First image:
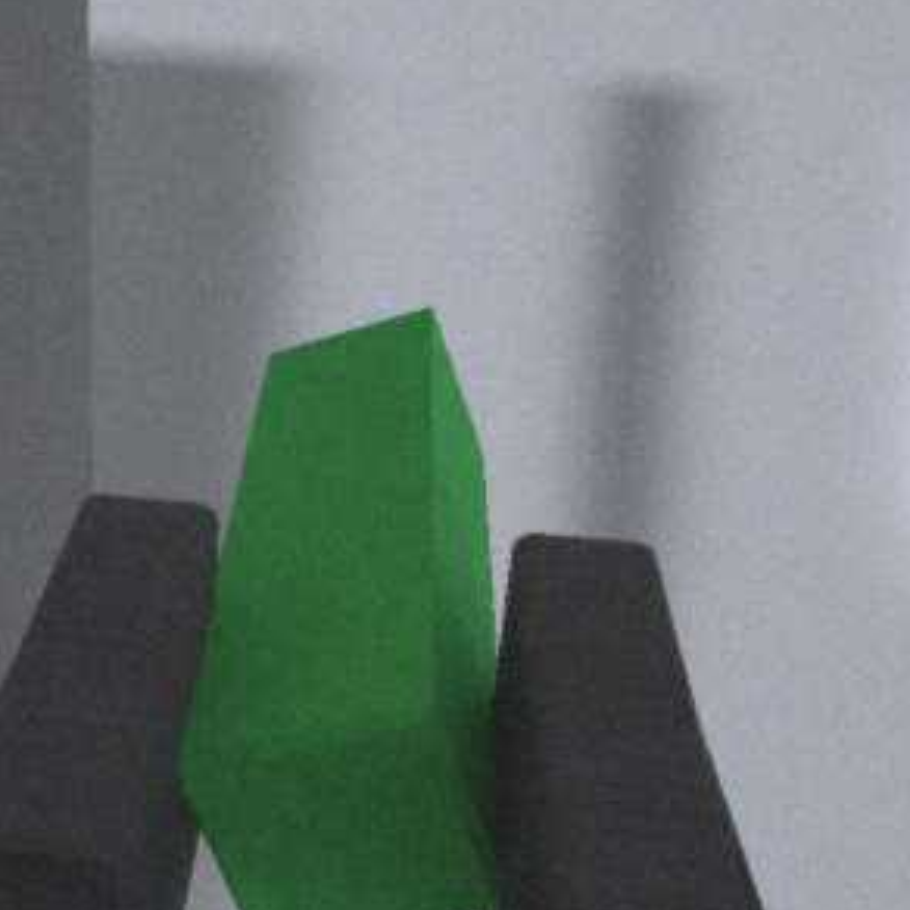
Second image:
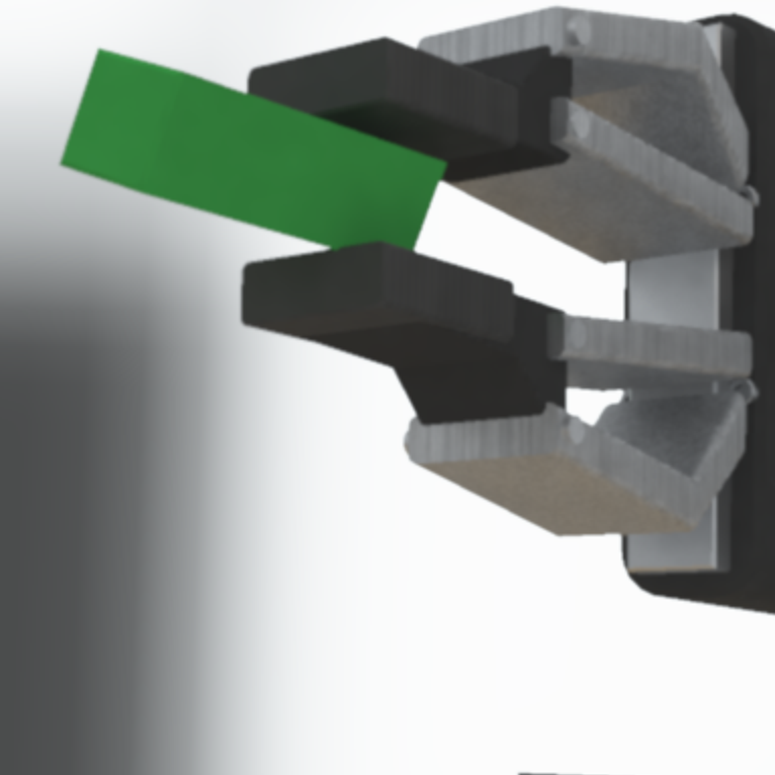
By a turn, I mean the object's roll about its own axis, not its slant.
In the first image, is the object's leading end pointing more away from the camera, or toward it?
Away
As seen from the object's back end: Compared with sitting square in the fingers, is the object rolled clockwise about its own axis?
No
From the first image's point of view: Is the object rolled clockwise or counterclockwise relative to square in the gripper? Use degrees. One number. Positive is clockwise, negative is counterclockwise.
-23
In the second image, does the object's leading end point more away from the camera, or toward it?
Toward
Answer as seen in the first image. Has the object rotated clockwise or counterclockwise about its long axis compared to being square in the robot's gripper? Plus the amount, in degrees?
Counterclockwise, 23°
